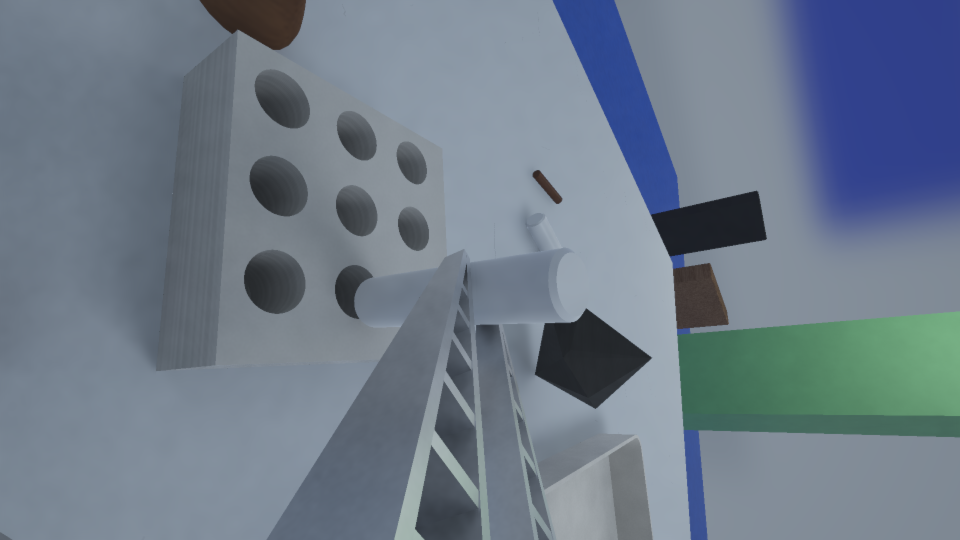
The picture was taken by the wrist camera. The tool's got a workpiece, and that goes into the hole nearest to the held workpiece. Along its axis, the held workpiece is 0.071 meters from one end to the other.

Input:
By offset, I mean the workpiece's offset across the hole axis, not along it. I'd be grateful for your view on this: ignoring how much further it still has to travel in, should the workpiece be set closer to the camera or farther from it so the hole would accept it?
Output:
closer
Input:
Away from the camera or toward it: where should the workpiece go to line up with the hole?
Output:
Toward it
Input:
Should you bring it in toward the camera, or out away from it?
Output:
In toward the camera
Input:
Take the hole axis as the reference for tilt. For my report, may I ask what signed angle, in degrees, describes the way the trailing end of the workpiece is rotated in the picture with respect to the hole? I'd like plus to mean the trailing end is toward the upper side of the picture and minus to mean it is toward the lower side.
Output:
-3°
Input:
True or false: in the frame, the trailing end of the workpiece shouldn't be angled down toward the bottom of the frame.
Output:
True
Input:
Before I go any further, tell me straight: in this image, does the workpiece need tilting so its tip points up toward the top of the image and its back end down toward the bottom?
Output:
No
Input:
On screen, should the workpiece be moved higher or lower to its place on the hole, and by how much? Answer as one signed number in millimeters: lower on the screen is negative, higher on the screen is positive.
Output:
+4.3 mm
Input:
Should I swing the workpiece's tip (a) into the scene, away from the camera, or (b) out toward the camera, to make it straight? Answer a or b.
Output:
b
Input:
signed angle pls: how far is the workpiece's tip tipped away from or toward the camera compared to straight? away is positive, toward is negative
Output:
+9°
